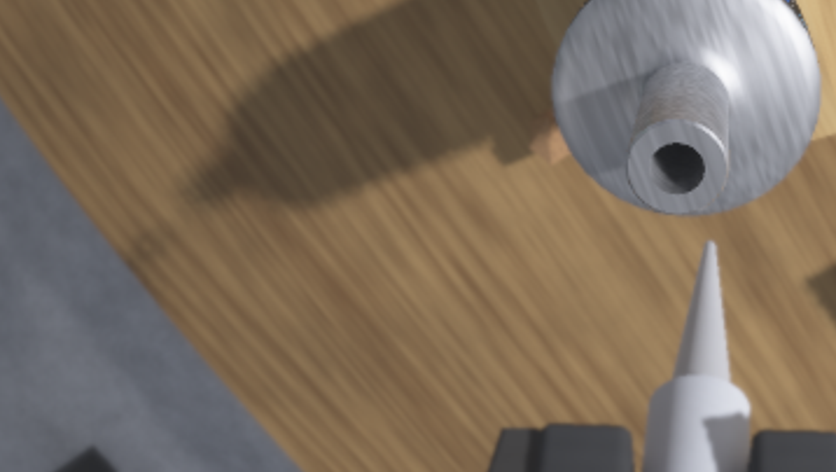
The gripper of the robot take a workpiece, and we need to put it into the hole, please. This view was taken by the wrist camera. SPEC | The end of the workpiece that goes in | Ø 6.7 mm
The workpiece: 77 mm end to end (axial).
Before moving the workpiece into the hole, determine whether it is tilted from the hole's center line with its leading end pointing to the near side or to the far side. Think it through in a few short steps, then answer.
If it were straight, the workpiece would be seen about 27° from end-on
It's seen about 36° from end-on
Its back end leans 36 - 27 = 9° to the far side, so its leading end points to the near side
=> near side
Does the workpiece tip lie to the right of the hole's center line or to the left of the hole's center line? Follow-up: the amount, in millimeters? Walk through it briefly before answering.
Leading end at (709, 245), hole at (676, 168)
Gap along the axis ≈ 14.0 mm
Pushed straight in, it lands at (711, 198)
Its miss has a component of 36.6 px right
Scale that way ≈ 7.53 px/mm
Offset = 36.6 / 7.53 = 4.9 mm
=> 4.9 mm right
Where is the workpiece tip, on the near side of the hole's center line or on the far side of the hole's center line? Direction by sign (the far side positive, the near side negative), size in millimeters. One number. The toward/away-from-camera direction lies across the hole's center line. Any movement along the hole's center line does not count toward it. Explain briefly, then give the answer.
Leading end at (709, 245), hole at (676, 168)
Gap along the axis ≈ 14.0 mm
Pushed straight in, it lands at (711, 198)
Its miss has a component of 27.2 px to the far side
Scale that way ≈ 6.89 px/mm
Offset = 27.2 / 6.89 = 3.9 mm
=> 3.9
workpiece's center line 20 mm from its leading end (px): (702, 358)
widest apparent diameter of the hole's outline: 56 px
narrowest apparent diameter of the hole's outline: 51 px
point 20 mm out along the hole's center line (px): (668, 235)
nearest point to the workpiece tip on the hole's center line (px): (671, 213)
